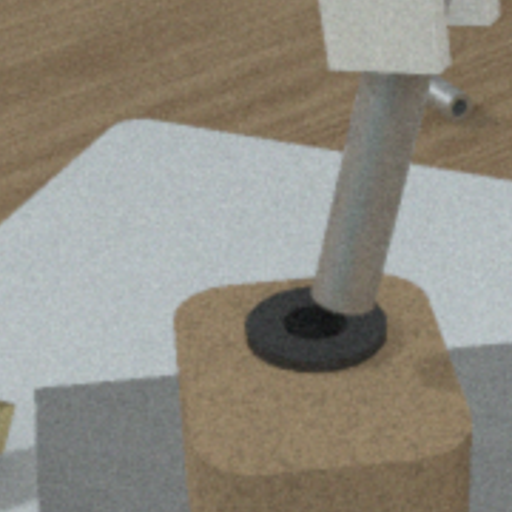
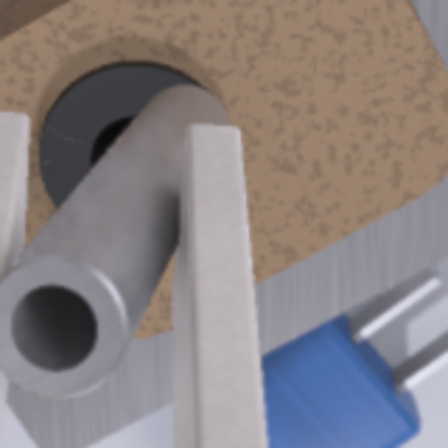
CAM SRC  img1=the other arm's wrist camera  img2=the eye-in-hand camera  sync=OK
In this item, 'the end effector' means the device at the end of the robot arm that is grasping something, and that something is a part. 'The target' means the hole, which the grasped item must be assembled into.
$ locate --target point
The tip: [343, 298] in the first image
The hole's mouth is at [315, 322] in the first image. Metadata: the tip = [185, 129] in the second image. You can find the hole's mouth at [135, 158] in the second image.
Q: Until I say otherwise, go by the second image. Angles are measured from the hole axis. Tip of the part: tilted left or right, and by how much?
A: Right by 8.1°
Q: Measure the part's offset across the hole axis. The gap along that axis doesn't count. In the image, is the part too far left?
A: No
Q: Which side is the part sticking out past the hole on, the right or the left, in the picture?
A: right
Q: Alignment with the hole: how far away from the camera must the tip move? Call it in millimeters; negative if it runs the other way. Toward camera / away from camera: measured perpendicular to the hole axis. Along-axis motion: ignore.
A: 6.5
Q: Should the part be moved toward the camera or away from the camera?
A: away from the camera
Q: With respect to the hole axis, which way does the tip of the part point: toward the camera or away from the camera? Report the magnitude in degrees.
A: away, 10.8°
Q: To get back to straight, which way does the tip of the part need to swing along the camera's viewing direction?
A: Toward the camera
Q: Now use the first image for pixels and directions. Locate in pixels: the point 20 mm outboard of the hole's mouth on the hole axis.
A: [312, 201]
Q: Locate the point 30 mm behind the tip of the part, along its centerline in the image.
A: [390, 100]
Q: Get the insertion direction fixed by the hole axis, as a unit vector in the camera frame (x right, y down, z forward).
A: [0.03, 0.80, 0.60]
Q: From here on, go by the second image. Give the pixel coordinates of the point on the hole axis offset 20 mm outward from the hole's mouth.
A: [134, 237]
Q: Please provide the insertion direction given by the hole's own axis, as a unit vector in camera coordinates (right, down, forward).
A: [0.00, -0.27, 0.96]
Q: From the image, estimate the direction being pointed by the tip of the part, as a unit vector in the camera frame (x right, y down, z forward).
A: [0.15, -0.09, 0.98]
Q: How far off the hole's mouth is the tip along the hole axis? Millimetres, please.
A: 8.4 mm
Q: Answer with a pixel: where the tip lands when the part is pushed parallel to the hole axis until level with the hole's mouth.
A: [183, 101]
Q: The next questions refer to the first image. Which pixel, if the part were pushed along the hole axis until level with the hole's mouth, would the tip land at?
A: [344, 348]
